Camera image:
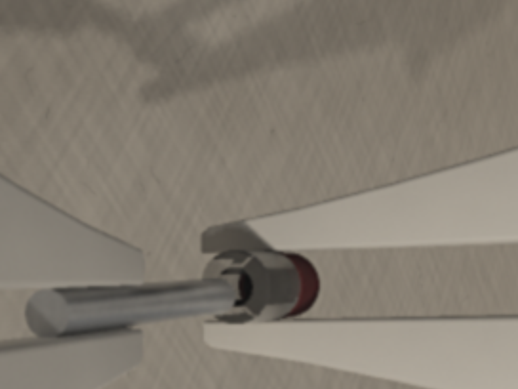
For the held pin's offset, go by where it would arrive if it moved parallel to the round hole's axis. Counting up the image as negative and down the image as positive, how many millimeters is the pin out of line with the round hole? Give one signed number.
+1 mm
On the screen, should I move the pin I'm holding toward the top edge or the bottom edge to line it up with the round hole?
top
